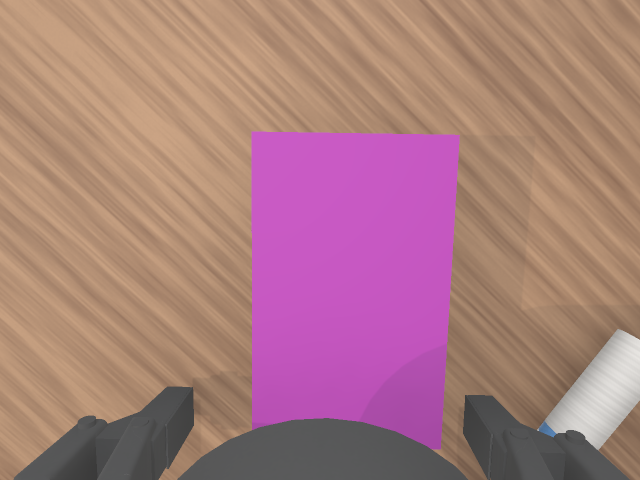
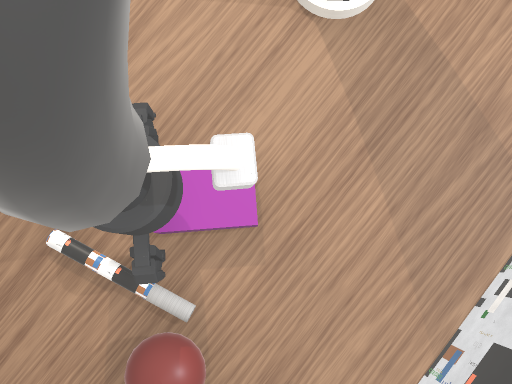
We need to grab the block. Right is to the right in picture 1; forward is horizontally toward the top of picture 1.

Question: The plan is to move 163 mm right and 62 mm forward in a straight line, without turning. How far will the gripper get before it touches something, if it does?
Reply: About 24 mm
